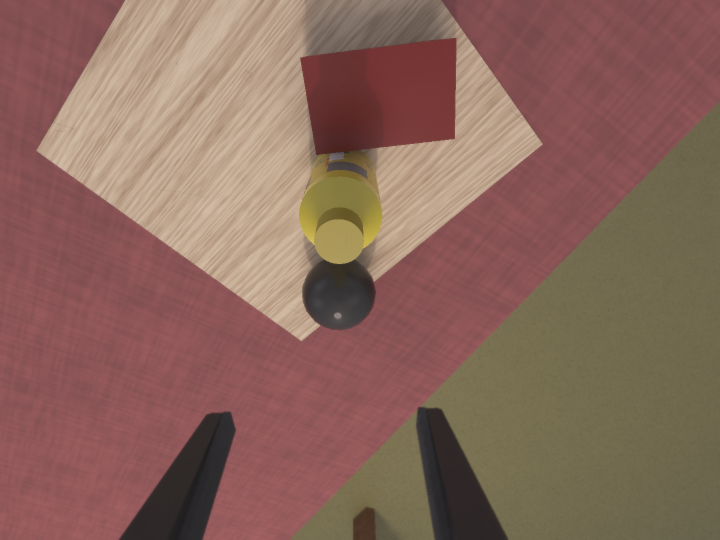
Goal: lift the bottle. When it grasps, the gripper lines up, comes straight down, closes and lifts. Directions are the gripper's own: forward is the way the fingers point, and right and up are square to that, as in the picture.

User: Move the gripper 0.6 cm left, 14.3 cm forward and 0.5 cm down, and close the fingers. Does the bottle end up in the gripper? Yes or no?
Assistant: Yes

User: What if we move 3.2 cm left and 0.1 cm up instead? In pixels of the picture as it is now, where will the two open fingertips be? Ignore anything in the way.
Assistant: (118, 420) and (302, 415)

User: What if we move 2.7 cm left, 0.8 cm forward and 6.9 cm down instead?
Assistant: (203, 521) and (334, 518)

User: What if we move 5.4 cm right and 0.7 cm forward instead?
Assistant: (424, 397) and (596, 393)

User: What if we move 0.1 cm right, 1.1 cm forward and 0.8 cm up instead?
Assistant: (241, 369) and (416, 365)
